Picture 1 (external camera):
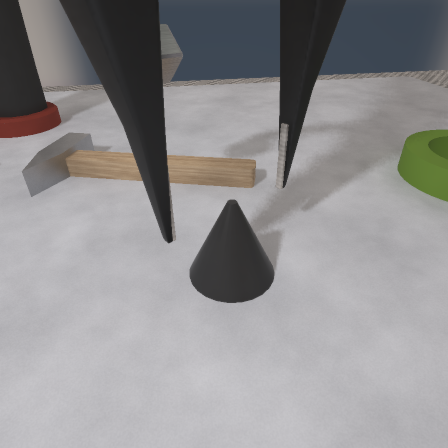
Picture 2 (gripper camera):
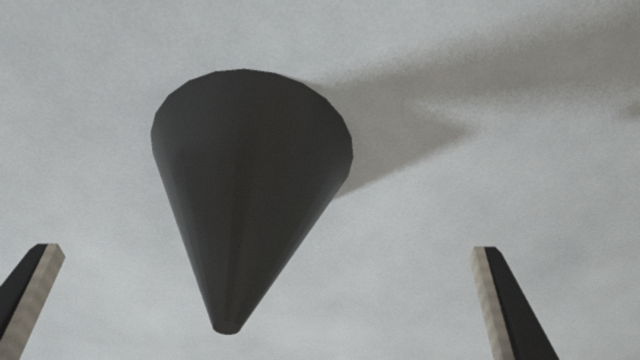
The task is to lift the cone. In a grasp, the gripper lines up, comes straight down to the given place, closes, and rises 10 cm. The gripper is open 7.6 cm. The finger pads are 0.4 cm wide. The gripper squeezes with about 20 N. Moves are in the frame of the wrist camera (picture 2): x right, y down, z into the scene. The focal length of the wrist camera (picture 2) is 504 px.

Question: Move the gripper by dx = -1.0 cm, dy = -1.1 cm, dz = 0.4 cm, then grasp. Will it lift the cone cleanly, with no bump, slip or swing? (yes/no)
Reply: no

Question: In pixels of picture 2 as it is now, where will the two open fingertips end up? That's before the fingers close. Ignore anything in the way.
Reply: (19, 190) and (410, 193)

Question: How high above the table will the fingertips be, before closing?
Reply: 2.5 cm
